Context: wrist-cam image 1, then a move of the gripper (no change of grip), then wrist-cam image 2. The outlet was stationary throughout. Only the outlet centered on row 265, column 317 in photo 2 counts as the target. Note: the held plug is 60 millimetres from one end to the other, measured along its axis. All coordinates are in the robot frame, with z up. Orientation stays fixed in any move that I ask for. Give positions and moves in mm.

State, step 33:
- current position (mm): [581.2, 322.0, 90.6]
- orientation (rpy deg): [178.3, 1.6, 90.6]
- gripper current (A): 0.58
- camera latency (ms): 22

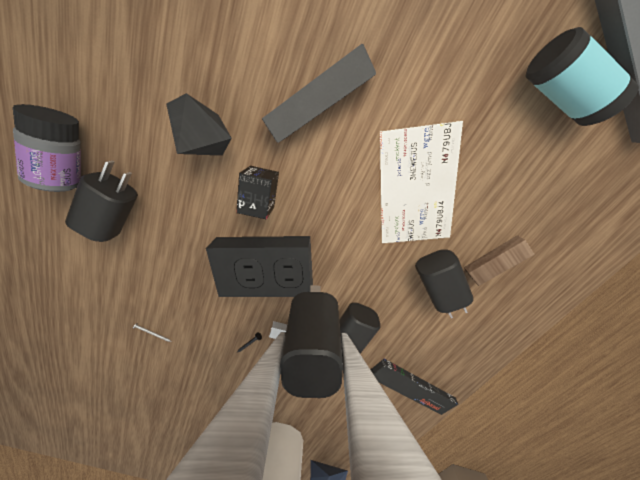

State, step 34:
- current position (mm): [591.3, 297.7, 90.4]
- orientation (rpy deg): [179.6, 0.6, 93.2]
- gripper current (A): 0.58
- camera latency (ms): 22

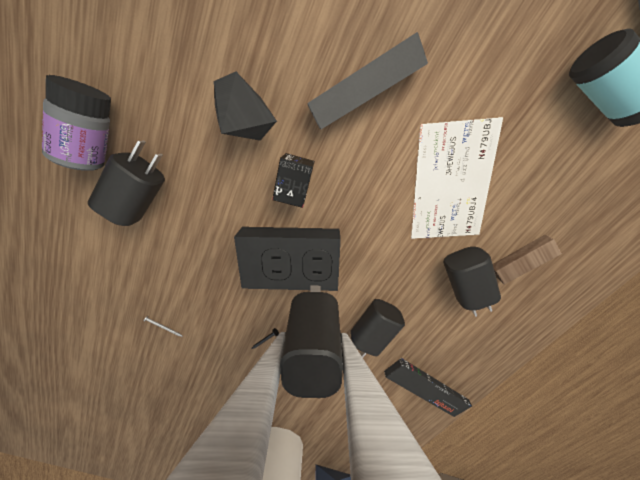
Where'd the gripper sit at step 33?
[581.2, 322.0, 90.6]
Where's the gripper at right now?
[591.3, 297.7, 90.4]
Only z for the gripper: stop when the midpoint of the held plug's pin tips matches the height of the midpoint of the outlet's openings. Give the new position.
[591.3, 297.7, 54.0]
